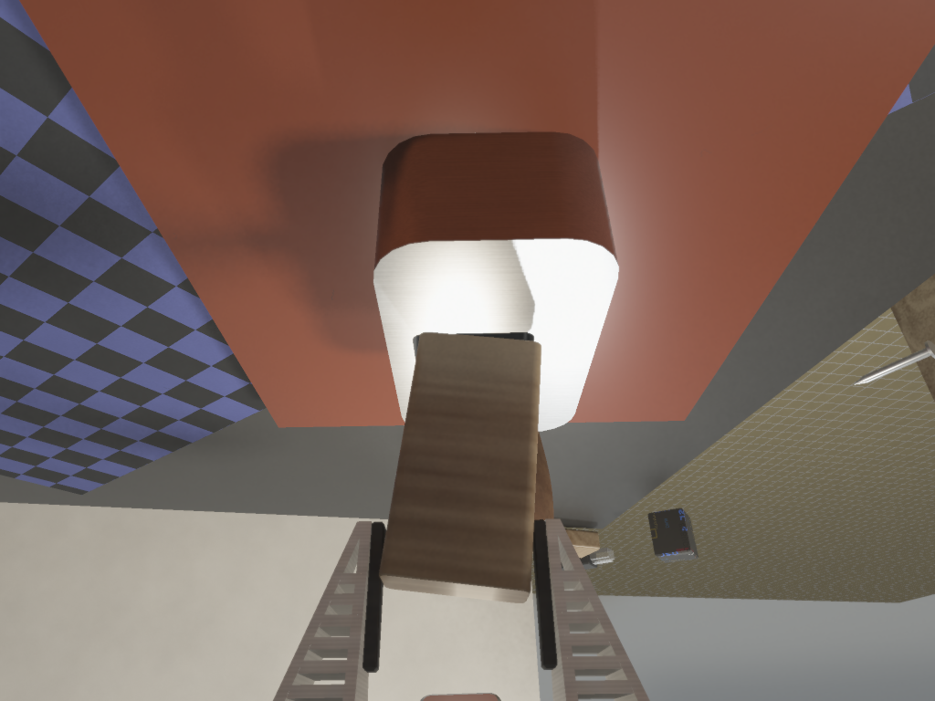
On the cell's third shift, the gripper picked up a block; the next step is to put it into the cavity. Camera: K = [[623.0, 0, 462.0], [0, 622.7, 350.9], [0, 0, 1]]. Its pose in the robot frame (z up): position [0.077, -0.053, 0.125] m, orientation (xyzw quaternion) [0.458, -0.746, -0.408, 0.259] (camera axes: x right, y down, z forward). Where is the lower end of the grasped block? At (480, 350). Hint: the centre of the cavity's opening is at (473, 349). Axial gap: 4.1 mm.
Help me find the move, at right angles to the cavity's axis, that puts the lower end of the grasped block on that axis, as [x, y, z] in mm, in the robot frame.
[-4.5, 3.8, 0.0]
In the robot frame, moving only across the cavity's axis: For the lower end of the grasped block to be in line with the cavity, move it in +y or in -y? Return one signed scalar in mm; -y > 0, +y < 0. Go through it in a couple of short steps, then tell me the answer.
Move right ≈ -1.5 mm, along [-0.41, -0.91, 0.00]
Move away from the camera ≈ 5.7 mm, along [-0.91, 0.41, 0.00]
y: -1.5 × -0.91 + 5.7 × 0.41 = 3.7 mm
=> -3.7
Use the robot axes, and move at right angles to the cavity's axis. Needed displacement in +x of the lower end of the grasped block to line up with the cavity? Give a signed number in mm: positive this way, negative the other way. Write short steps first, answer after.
Move right ≈ -1.5 mm, along [-0.41, -0.91, 0.00]
Move away from the camera ≈ 5.7 mm, along [-0.91, 0.41, 0.00]
x: -1.5 × -0.41 + 5.7 × -0.91 = -4.6 mm
=> -4.6
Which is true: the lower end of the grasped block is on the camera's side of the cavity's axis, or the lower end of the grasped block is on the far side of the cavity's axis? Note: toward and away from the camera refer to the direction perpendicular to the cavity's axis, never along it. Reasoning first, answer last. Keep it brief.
Tip at (480, 350), cavity at (473, 349)
Gap along the axis ≈ 4.1 mm
Pushed straight in, it lands at (479, 335)
Its miss has a component of 13.1 px towards the camera
Scale that way ≈ 2.31 px/mm
Offset = 13.1 / 2.31 = 5.7 mm
=> Camera's side
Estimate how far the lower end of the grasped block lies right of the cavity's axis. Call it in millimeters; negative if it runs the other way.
1.5
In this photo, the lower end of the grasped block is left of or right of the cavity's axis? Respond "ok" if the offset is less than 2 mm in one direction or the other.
ok
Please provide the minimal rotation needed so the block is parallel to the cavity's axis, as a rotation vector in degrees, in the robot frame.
[6, -3, 0]
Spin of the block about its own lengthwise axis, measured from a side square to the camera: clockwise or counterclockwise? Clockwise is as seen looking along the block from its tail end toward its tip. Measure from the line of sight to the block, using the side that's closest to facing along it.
Counterclockwise
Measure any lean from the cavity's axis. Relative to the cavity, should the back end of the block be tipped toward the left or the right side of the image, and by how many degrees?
Toward the right side, 7 degrees
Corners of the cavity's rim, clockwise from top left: (411, 334), (535, 332), (530, 362), (415, 364)
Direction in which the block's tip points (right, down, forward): [0.11, -0.84, 0.53]
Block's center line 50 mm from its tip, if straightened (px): (487, 578)
